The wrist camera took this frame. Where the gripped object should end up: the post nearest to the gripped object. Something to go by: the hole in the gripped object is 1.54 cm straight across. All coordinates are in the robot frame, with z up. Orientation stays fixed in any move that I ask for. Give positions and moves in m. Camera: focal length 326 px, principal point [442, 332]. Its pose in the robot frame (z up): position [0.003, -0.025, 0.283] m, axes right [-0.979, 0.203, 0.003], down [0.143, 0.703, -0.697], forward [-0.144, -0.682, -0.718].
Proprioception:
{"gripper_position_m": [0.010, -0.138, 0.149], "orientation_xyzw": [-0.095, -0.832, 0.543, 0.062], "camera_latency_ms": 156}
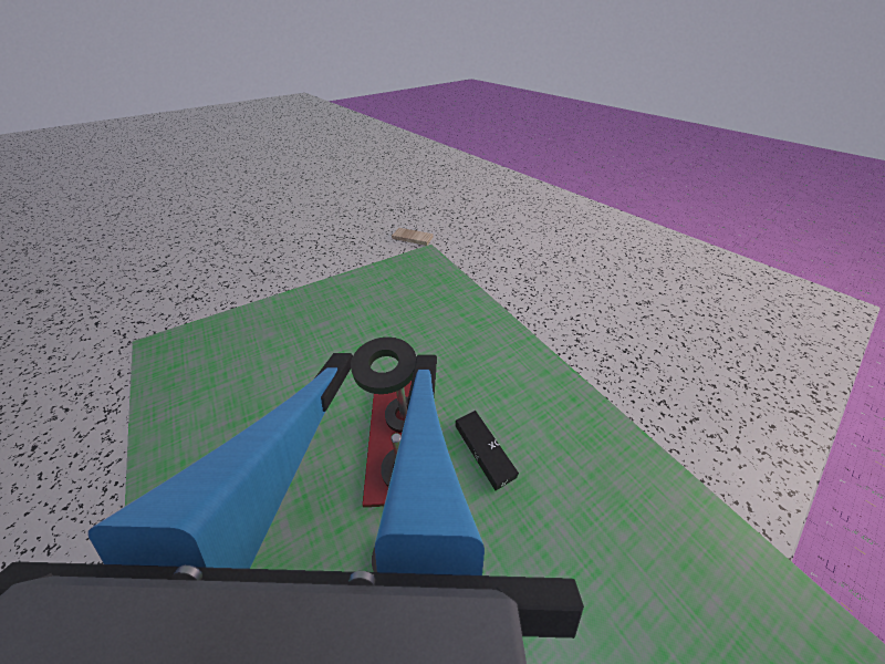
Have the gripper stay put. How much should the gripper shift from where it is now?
[0.000, 0.000, 0.000]
